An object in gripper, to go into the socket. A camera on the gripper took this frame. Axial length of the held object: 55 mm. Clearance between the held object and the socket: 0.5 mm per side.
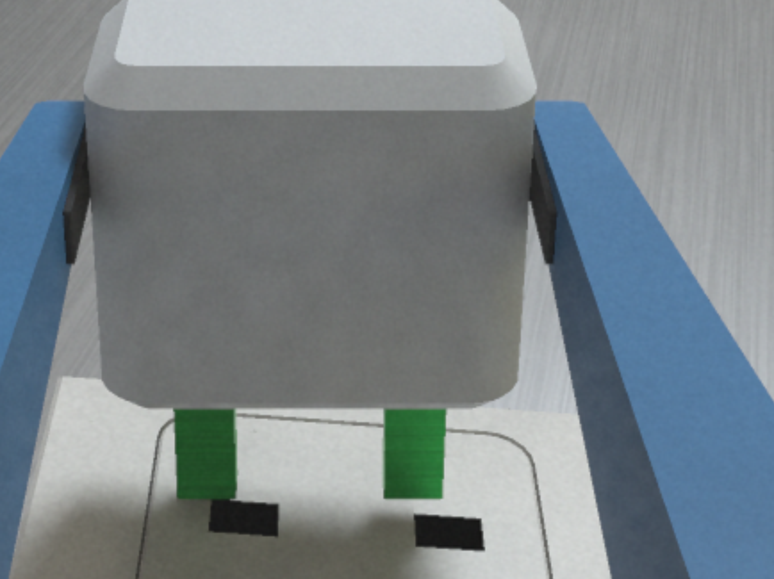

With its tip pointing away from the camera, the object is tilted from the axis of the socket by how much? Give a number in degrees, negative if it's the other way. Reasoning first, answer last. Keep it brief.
If it were straight, the object would be seen about 49° from end-on
It's seen about 50° from end-on
Its top leans 50 - 49 = 1° away from the camera, so its tip points toward the camera
Answer: -1

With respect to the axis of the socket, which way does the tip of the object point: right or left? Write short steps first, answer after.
Tip at (309, 490)
50 mm back along its center line: (309, 73)
If it were straight, that would be at (350, 78)
The difference has a component of 41.3 px left
At about 10.51 px/mm, that's 41.3 / 10.51 = 3.9 mm
Its top leans asin(3.9 / 50) = 4° that way, so its tip points right
Answer: Right

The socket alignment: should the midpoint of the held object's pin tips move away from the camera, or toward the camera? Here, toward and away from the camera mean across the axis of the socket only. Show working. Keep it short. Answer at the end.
Tip at (309, 490), socket at (346, 525)
Gap along the axis ≈ 2.3 mm
Pushed straight in, it lands at (308, 506)
Its miss has a component of 13.6 px away from the camera
Scale that way ≈ 6.43 px/mm
Offset = 13.6 / 6.43 = 2.1 mm
Answer: Toward
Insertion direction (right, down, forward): [-0.08, 0.90, 0.42]
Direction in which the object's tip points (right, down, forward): [0.00, 0.91, 0.41]
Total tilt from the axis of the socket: 5°
